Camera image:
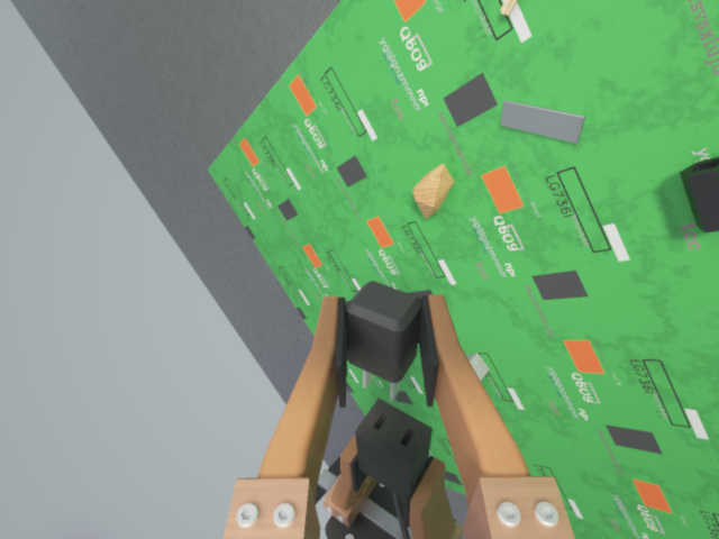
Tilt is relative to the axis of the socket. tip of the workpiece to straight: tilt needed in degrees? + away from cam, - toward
+4°

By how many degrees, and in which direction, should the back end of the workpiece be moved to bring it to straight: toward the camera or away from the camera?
4°, toward the camera

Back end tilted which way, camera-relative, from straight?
Away from the camera.

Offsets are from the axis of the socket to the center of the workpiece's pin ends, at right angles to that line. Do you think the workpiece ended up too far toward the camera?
No

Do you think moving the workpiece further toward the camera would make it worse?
No

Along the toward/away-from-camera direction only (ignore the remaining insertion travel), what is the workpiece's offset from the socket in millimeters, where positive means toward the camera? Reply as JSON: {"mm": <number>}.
{"mm": -13.4}

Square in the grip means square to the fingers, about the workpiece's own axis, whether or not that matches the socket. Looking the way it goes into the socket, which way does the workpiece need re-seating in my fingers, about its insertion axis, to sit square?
Counterclockwise

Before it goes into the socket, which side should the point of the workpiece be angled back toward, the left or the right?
It should be angled back toward the right.

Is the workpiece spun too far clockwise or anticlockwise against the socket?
anticlockwise

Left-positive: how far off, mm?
5.2 mm

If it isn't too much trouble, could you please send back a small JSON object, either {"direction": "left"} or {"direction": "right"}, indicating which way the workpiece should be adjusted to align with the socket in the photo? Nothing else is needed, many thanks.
{"direction": "right"}

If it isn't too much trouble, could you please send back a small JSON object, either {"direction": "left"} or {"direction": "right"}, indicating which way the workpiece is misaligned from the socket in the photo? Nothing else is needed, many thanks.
{"direction": "left"}
